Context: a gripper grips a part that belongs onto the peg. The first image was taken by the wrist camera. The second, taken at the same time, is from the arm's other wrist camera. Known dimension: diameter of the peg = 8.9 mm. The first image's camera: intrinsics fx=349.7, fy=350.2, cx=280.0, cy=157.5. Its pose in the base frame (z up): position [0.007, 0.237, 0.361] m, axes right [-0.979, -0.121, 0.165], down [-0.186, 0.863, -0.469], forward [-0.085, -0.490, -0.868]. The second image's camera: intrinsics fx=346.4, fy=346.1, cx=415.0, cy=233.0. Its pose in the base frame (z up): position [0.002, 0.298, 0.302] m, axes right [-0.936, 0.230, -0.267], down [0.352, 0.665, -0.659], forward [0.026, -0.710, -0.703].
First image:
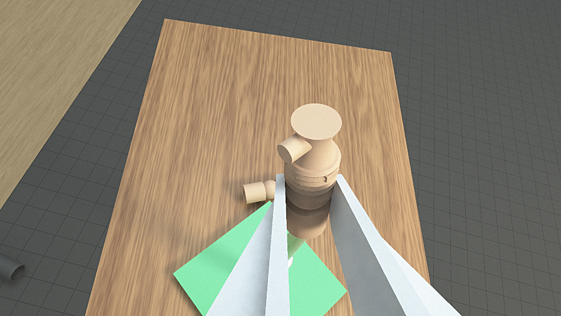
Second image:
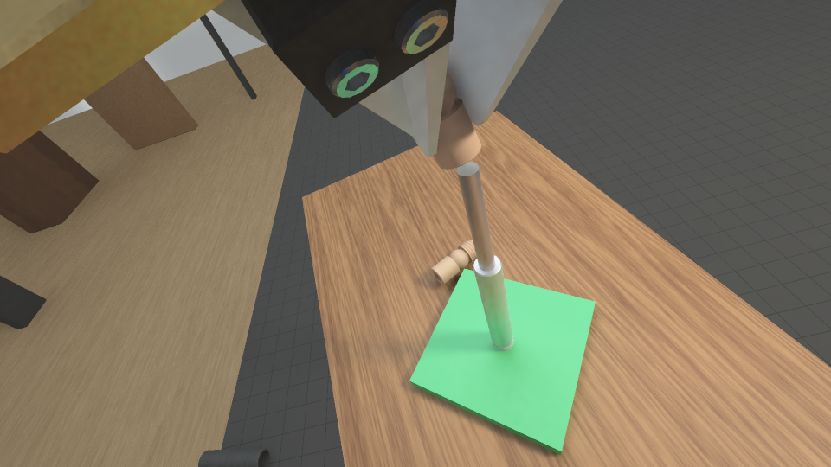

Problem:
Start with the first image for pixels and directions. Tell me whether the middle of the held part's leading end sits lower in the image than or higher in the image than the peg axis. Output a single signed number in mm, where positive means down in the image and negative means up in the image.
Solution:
1
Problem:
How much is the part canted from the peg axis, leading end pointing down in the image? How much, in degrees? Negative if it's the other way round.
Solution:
11
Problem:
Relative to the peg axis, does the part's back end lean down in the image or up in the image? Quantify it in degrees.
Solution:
up, 11°
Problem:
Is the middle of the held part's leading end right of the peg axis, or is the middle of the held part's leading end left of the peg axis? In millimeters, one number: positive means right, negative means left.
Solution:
-2
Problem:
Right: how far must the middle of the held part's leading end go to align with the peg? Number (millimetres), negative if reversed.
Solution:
2
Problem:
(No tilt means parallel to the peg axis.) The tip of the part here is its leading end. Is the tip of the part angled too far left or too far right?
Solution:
Too far right
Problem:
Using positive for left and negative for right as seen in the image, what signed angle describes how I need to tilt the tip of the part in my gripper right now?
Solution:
9°
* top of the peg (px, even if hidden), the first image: [305, 225]
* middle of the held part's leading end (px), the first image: [305, 219]
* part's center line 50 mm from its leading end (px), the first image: [314, 140]
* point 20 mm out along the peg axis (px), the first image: [317, 209]
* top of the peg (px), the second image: [467, 169]
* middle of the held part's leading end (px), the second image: [459, 154]
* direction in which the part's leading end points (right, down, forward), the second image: [0.47, 0.68, 0.56]
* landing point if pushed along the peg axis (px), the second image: [463, 172]
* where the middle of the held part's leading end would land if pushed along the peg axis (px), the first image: [300, 226]
